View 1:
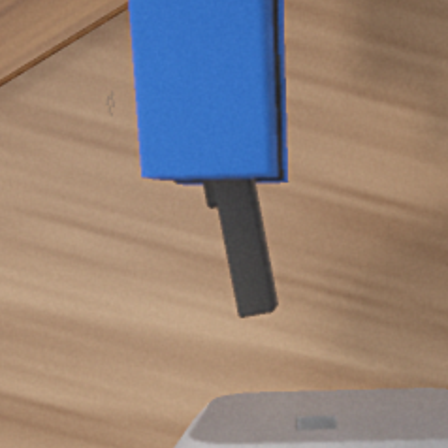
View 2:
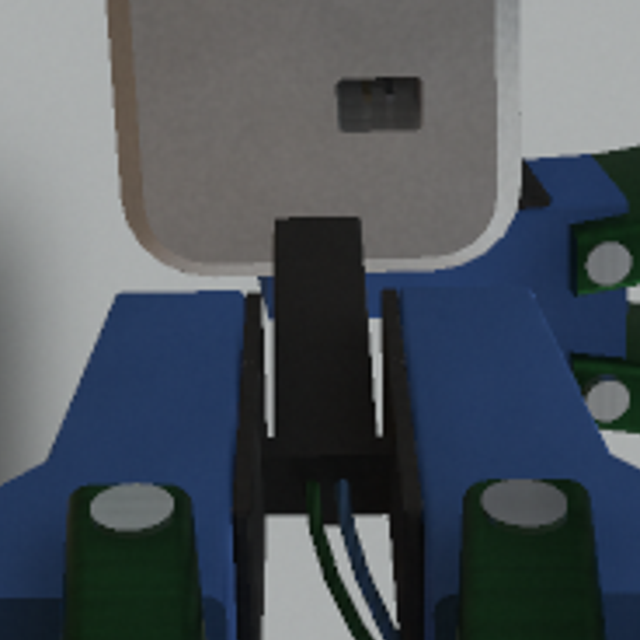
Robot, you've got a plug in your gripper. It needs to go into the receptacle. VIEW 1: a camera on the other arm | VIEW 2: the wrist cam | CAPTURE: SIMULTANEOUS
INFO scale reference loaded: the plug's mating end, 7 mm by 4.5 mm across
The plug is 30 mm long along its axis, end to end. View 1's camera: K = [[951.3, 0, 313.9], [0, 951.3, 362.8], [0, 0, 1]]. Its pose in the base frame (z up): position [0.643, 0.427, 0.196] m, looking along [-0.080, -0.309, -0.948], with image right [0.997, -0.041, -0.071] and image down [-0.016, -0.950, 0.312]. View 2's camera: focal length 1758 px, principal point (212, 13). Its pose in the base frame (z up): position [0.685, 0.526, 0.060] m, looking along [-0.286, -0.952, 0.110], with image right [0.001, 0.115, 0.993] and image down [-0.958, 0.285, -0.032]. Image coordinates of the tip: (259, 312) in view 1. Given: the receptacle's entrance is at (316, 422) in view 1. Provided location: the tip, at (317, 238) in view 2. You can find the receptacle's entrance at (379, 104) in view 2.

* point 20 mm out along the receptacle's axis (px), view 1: (311, 254)
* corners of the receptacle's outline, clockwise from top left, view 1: (296, 416), (336, 415), (336, 429), (294, 430)
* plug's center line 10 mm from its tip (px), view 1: (244, 232)
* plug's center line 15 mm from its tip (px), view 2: (321, 349)
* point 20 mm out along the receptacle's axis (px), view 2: (391, 193)
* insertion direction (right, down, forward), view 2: [0.05, -0.29, 0.96]
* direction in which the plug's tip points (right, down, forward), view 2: [0.03, -0.43, 0.90]
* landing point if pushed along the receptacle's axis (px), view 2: (316, 179)
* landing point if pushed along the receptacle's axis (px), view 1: (263, 414)
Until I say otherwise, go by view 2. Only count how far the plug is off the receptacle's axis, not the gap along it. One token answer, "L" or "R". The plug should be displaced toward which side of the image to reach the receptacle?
R
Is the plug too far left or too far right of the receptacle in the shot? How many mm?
Left, 6.0 mm
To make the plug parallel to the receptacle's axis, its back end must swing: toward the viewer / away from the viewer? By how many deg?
9 degrees toward
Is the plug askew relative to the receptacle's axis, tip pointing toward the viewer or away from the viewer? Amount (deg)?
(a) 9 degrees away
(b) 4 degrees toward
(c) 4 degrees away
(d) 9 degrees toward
d
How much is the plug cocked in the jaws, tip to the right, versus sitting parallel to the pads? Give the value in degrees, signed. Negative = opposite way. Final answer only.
0
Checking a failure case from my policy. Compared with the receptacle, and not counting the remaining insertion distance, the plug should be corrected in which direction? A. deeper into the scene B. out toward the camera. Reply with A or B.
B
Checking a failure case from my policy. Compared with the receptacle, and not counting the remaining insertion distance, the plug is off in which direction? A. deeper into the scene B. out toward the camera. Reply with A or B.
A
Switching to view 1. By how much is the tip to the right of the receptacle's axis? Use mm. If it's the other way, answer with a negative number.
-6.4
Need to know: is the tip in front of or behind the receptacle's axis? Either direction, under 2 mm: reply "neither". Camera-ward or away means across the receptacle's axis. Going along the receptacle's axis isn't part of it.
behind
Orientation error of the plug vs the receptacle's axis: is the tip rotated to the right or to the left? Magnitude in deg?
9 degrees right
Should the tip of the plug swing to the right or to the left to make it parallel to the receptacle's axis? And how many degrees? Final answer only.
9 degrees left
